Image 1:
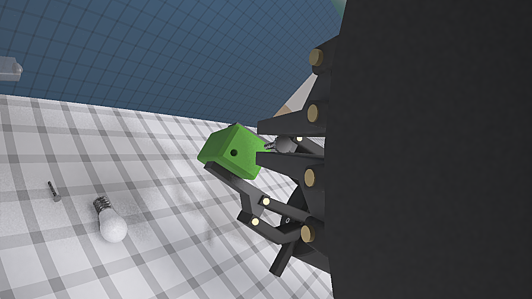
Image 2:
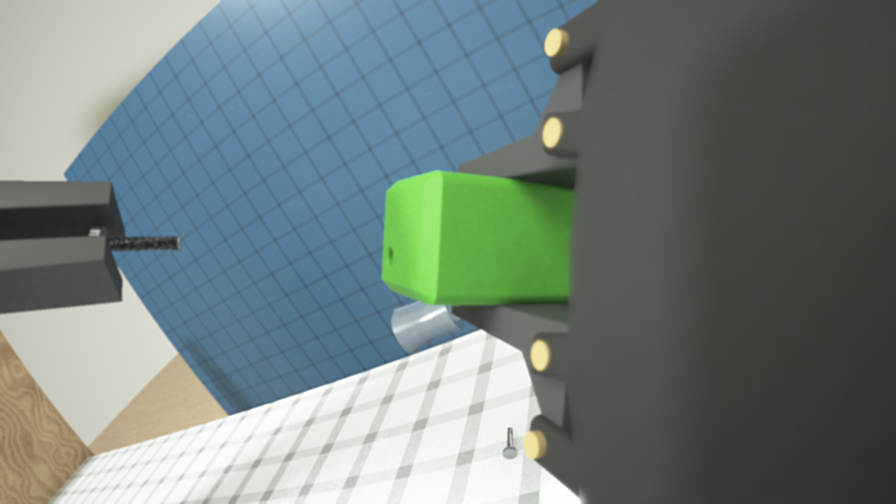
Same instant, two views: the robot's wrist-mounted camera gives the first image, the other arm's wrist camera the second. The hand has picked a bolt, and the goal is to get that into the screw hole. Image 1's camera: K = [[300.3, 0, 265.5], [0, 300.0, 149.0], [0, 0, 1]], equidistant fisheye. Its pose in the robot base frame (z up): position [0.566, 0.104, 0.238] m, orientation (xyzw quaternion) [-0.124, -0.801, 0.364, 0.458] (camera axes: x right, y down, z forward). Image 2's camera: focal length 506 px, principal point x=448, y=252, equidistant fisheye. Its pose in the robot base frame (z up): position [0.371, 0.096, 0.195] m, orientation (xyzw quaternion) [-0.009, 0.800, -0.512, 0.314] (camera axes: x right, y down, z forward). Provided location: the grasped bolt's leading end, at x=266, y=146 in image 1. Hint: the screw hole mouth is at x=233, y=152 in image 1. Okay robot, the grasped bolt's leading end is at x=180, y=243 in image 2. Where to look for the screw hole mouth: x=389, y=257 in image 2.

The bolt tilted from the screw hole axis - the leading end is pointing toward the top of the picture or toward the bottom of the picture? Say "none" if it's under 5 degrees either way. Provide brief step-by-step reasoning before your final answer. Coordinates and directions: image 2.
Leading end at x=180, y=243
10 mm back along its center line: x=132, y=243
If it were straight, that would be at x=132, y=241
The difference has a component of 2.5 px toward the bottom of the picture
At about 5.18 px/mm, that's 2.5 / 5.18 = 0.5 mm
Its rear end leans asin(0.5 / 10) = 3° that way, so its leading end points toward the top of the picture
Answer: none
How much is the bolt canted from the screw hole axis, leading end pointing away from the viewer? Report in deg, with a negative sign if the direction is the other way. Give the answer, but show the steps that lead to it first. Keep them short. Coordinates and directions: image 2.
Leading end at x=180, y=243
10 mm back along its center line: x=132, y=243
If it were straight, that would be at x=132, y=241
The difference has a component of 0.7 px away from the viewer
At about 0.97 px/mm, that's 0.7 / 0.97 = 0.7 mm
Its rear end leans asin(0.7 / 10) = 4° that way, so its leading end points toward the viewer
Answer: -4
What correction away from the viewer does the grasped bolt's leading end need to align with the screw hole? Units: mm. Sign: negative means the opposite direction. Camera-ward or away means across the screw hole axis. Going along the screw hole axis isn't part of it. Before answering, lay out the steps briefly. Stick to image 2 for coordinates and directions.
Image 2: leading end at x=180, y=243, screw hole at x=389, y=257
Image 1: leading end at x=266, y=146, screw hole at x=233, y=152
Let g be the gap along the axis, d the offset away from image 2's camera, and s the offset downward in image 2
s ≈ -1.3 mm
In image 2 it looks 41.2 mm out along the axis: 0.95 g + 0.3 d = 41.2
In image 1 it looks 14.7 mm out along the axis: 0.34 g - 0.77 d - 0.54 s = 14.7
Solving: g = 43.1 mm, d = 0.9 mm
Answer: -0.9
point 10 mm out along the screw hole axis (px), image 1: x=240, y=152
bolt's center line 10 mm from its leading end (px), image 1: x=275, y=145
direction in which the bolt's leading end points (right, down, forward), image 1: [-0.35, 0.04, 0.93]
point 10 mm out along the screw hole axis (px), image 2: x=342, y=256
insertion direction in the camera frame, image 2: [0.91, 0.04, 0.41]
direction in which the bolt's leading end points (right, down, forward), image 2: [0.94, -0.01, 0.34]
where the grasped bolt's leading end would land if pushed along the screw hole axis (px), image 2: x=388, y=251
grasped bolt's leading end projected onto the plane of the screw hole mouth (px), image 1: x=233, y=150
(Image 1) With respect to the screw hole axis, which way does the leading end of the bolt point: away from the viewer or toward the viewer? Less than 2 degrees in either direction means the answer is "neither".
away
